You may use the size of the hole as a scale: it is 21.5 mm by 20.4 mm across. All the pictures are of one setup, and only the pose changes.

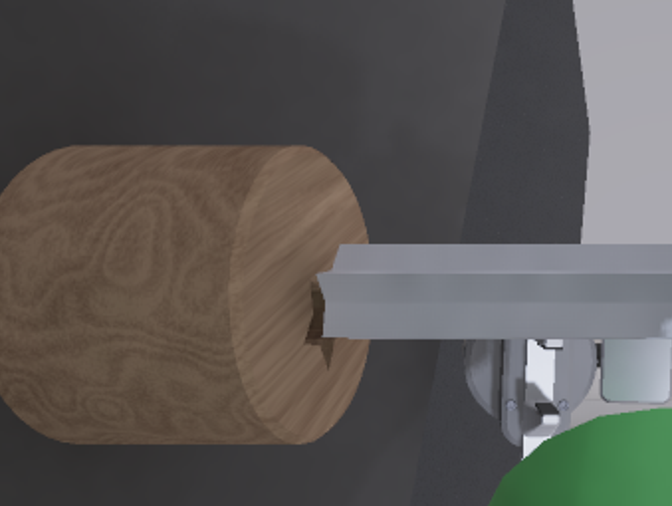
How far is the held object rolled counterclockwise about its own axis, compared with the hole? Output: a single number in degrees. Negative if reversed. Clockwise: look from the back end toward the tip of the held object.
25
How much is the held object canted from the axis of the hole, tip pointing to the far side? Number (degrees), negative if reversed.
0
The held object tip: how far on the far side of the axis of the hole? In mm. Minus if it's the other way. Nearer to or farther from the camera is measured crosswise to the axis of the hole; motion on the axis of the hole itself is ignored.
-7.9
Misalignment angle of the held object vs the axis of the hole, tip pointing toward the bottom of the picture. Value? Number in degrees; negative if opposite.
0
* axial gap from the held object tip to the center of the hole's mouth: 5.8 mm

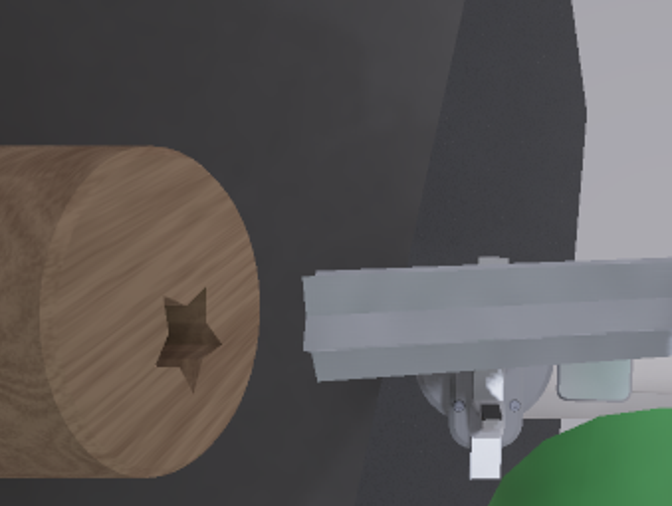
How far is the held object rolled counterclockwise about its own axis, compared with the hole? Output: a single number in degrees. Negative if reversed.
-1
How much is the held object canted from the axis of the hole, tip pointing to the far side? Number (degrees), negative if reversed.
-14
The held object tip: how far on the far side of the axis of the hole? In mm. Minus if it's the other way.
-12.8
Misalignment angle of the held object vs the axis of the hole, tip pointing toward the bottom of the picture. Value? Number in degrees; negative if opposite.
3
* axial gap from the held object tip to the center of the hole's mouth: 29.9 mm

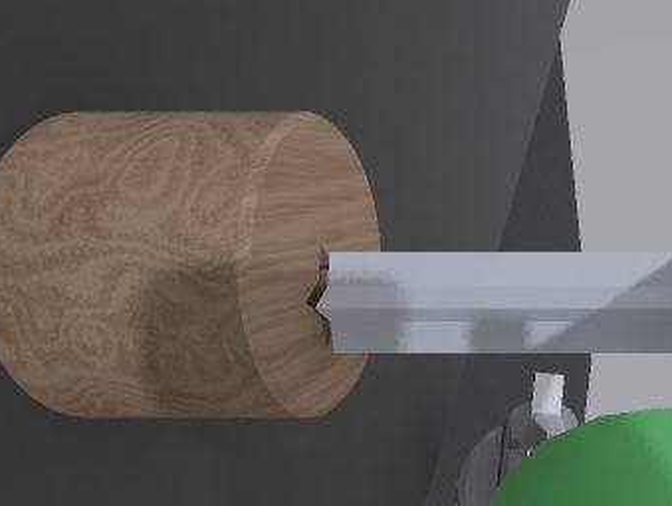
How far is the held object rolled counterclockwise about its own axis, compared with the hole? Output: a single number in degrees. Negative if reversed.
-1
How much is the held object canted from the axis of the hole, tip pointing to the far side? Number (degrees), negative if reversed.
0
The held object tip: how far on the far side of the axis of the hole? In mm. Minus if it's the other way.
-2.1
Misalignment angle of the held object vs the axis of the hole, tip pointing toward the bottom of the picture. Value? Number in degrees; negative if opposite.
0
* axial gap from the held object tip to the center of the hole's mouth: 2.6 mm

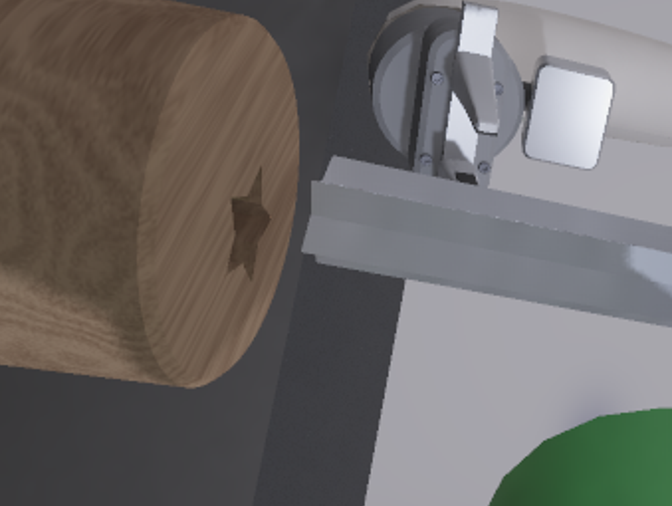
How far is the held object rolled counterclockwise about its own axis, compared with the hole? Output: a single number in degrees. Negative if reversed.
-3
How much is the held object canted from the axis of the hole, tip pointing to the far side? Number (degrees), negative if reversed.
-1
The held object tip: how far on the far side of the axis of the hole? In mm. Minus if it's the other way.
4.5
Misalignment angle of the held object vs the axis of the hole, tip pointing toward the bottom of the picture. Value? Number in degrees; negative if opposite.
-2
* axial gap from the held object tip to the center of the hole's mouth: 9.9 mm

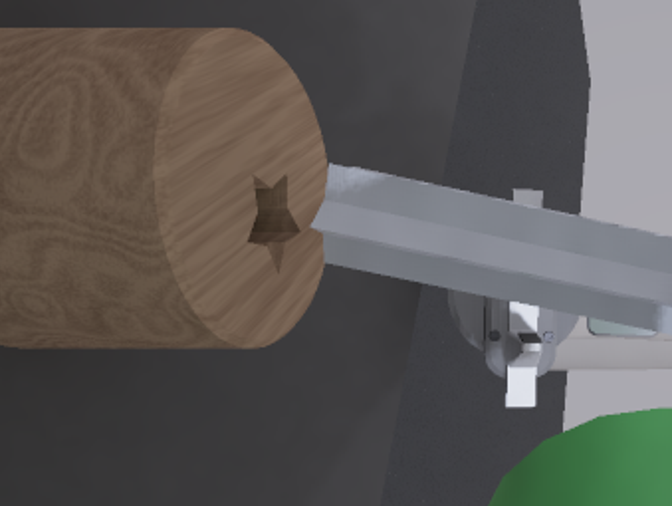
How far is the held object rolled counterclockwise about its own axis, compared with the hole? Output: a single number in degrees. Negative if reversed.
-3
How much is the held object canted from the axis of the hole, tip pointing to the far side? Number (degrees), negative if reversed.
-4
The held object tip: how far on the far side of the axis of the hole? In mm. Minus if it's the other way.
-4.9
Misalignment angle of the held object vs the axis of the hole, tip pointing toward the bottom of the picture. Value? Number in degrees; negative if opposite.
-12
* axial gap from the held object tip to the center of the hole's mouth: 14.2 mm

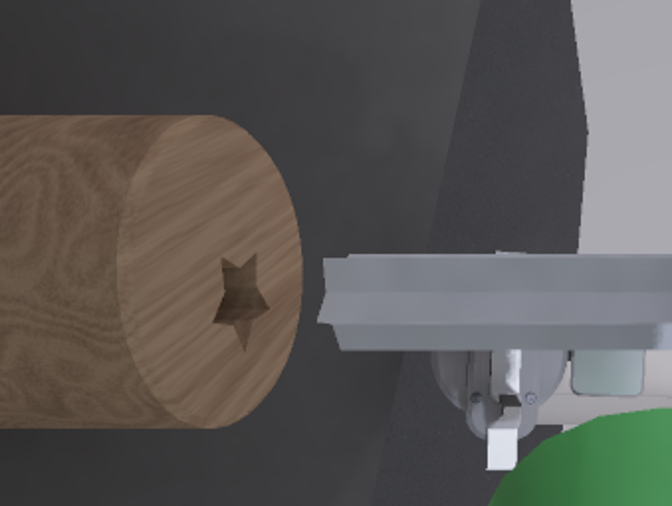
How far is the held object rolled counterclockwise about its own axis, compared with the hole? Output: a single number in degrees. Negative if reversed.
0
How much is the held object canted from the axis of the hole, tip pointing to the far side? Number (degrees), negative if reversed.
0
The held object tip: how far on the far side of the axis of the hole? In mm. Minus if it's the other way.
0.0
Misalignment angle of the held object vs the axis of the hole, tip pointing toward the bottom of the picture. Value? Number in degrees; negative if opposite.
0
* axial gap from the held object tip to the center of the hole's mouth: 19.7 mm
